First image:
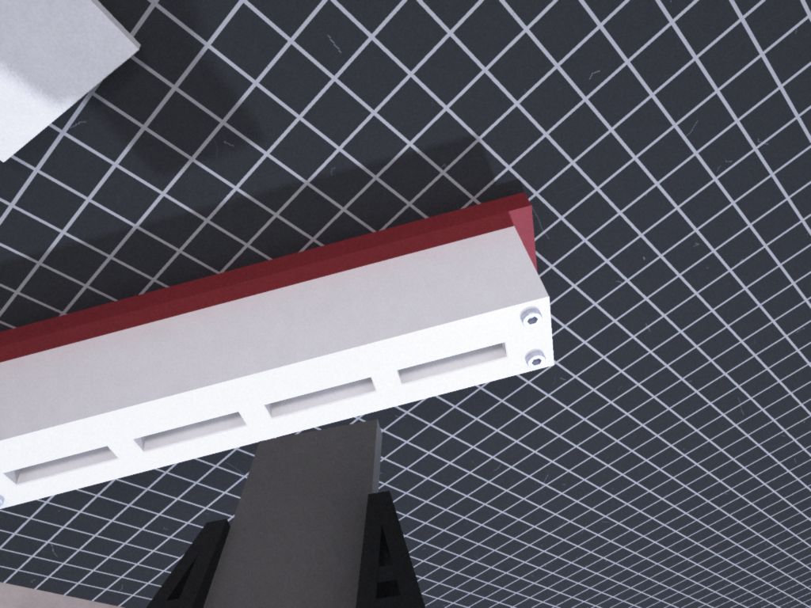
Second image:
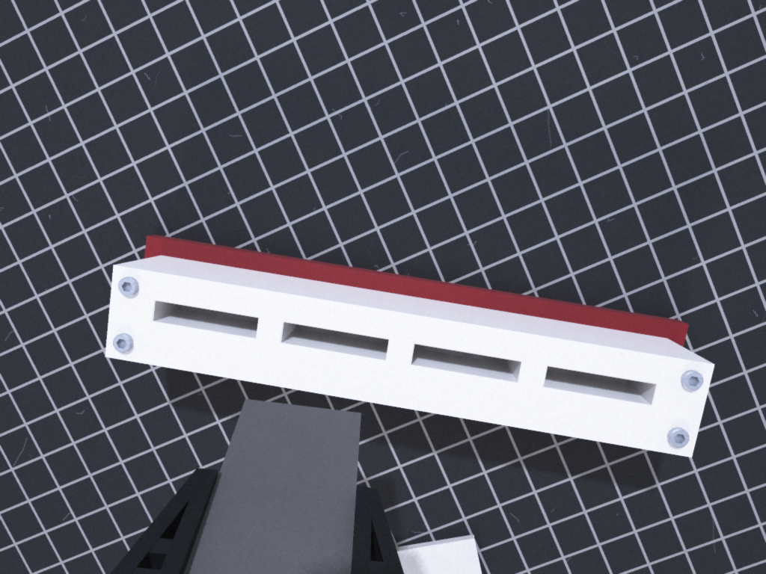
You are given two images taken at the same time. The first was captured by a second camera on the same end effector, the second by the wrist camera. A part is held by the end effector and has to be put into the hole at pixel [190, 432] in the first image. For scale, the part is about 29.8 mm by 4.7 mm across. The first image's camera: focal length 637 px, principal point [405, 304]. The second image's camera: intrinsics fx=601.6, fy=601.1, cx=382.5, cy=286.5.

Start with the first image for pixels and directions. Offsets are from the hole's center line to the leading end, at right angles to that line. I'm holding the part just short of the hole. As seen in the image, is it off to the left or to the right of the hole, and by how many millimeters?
To the right, 33.7 mm
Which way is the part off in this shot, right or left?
It's off to the right.
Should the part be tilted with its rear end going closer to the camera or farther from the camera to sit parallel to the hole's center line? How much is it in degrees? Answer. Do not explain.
Farther, 14°
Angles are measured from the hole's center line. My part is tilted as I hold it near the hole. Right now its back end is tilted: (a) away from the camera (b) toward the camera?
b
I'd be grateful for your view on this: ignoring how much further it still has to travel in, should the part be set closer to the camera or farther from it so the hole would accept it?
farther
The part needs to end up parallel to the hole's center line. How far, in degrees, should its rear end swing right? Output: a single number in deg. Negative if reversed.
+12
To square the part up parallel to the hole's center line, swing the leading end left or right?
Left
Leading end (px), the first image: [320, 437]
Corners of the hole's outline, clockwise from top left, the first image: [132, 440], [238, 412], [246, 425], [143, 452]
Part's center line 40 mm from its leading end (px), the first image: [293, 570]
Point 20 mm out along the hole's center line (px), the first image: [183, 493]
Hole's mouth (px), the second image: [466, 363]
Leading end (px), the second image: [302, 412]
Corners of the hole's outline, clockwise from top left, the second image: [414, 344], [521, 362], [517, 383], [411, 365]
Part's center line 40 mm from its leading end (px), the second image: [277, 538]
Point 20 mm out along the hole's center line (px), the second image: [471, 383]
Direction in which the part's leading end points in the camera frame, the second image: [0.01, -0.44, 0.90]
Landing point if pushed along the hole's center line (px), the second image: [318, 384]
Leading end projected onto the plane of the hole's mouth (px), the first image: [315, 365]
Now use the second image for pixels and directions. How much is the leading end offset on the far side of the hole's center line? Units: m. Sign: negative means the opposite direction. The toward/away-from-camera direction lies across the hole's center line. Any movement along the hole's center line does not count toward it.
+0.0141
